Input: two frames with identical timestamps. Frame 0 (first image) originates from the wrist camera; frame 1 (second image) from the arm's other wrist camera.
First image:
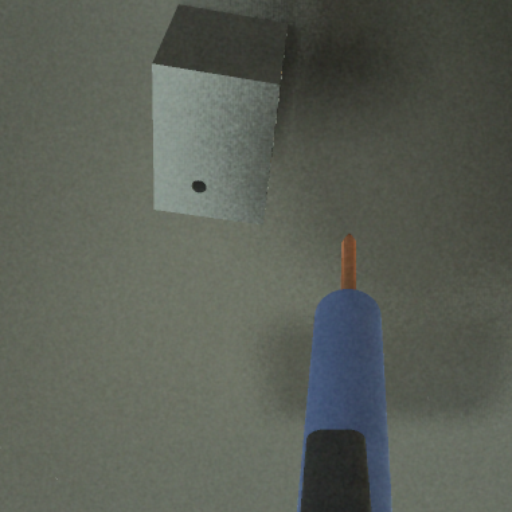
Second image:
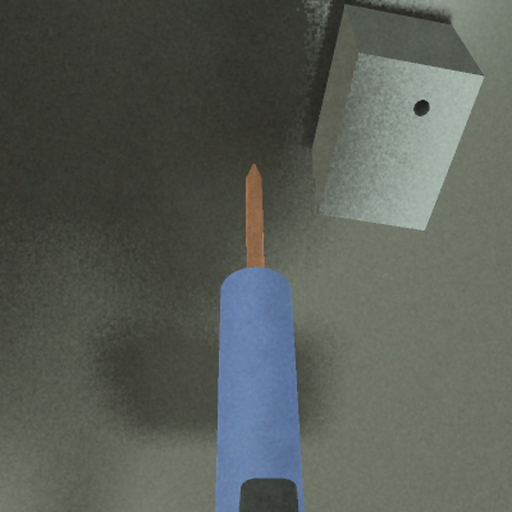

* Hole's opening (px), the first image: [199, 186]
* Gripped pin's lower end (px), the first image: [349, 233]
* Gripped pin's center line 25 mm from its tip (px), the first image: [348, 301]
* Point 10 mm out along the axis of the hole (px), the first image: [192, 213]
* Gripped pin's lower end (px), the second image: [253, 164]
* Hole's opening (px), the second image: [421, 108]
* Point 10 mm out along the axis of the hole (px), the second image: [430, 130]
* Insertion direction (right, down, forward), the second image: [0.00, -0.70, 0.71]
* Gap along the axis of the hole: 19 mm
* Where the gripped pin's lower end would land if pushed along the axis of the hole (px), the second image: [255, 118]
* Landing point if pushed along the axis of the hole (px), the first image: [348, 178]
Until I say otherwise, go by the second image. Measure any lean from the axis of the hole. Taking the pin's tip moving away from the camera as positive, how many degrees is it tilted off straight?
-10.7°
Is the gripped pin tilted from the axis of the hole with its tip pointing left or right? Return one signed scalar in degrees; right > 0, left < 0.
1.3
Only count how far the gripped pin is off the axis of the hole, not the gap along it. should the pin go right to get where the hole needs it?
yes
